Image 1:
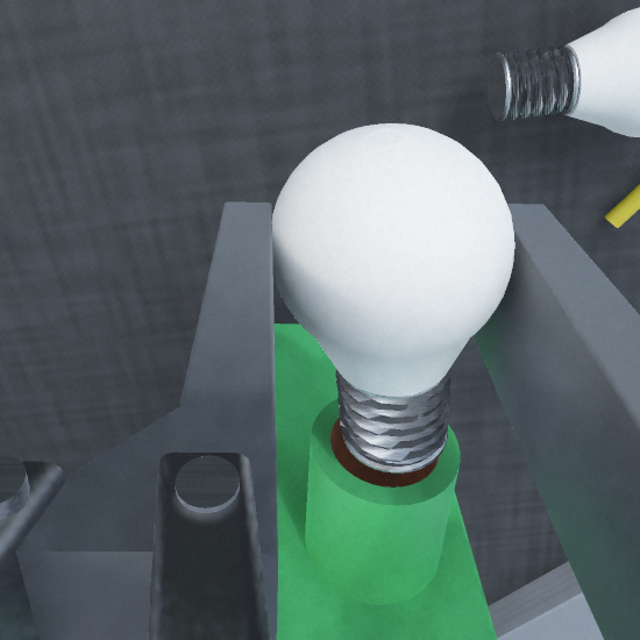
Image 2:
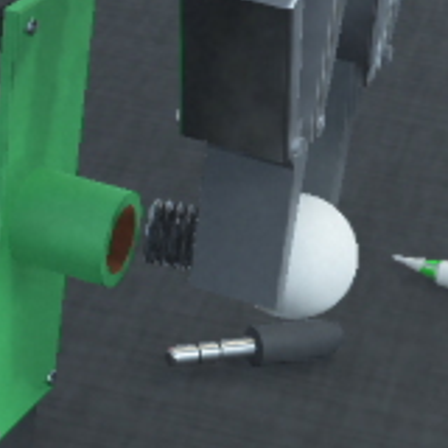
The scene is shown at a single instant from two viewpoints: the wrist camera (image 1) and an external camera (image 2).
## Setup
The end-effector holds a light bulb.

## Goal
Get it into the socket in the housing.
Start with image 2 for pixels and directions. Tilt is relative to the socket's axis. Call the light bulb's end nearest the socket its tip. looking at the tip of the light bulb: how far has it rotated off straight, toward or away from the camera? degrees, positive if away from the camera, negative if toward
-5°
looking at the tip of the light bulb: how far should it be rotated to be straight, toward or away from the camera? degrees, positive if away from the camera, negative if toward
+5°
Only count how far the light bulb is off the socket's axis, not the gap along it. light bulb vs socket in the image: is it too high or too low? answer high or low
high
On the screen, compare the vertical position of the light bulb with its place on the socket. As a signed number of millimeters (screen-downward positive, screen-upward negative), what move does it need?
+4.2 mm
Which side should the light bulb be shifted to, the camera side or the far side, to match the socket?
The far side, 2.3 mm.
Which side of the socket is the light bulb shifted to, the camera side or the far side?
The camera side, 2.3 mm.
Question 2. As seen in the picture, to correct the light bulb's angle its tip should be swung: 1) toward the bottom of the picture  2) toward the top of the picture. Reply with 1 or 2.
2
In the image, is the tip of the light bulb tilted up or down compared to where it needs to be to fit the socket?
down
